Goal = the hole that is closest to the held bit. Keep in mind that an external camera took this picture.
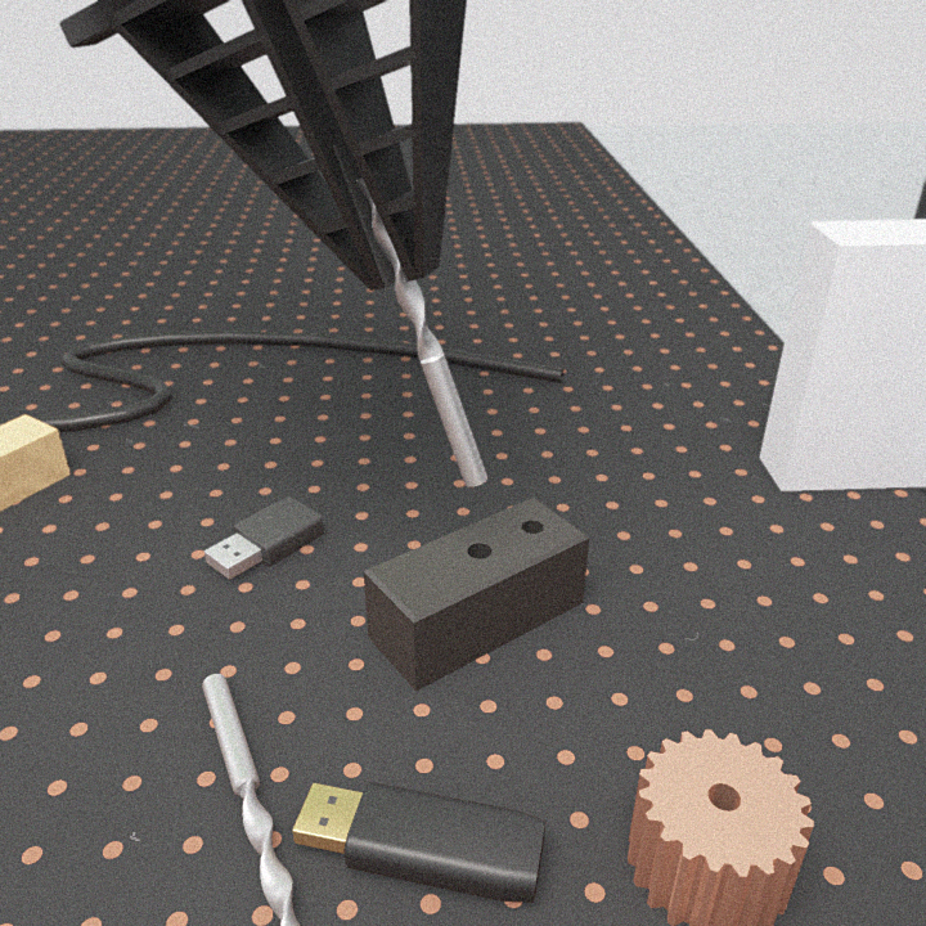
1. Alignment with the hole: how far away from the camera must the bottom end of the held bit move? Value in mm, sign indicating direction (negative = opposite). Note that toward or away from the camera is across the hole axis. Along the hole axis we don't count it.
0
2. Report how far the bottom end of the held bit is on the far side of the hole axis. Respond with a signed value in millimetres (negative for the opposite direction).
0
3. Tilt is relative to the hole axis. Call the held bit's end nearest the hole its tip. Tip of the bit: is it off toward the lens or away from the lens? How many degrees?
Toward the lens, 9°
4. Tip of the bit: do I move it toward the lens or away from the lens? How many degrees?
Away from the lens, 9°
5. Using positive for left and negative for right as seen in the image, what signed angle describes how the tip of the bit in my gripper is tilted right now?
-19°
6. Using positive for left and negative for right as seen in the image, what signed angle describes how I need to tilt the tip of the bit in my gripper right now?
19°
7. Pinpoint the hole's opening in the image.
(479, 551)
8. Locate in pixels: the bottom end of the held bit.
(477, 483)
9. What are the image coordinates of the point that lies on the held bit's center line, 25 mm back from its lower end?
(444, 393)
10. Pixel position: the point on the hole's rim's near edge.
(479, 558)
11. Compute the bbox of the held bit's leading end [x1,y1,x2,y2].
[468, 478, 486, 487]
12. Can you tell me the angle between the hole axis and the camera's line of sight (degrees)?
52
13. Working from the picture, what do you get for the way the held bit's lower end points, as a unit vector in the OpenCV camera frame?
[0.32, 0.87, 0.37]
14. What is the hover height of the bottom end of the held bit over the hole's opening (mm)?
21
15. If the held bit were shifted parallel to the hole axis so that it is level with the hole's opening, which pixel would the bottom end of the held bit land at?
(476, 550)
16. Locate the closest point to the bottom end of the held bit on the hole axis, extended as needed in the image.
(480, 483)
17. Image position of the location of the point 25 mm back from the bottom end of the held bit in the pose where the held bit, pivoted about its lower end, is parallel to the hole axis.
(478, 394)
